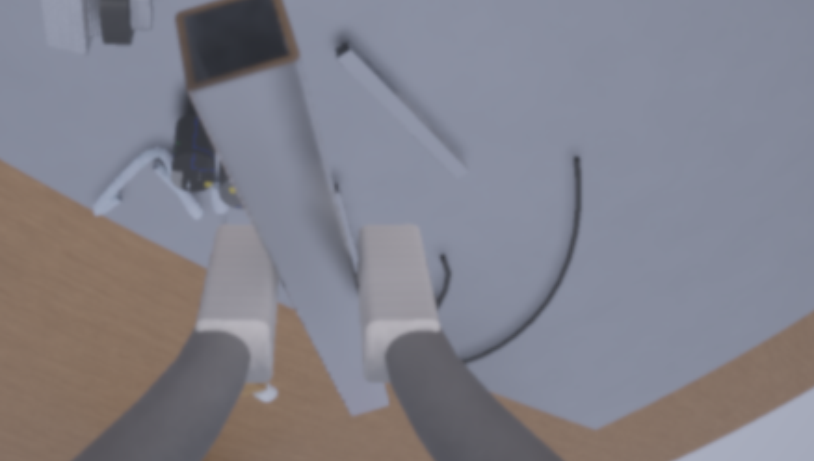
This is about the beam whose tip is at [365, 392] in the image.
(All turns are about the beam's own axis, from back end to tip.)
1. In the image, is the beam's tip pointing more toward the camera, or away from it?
away
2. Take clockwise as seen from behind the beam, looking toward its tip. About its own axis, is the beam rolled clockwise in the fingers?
no
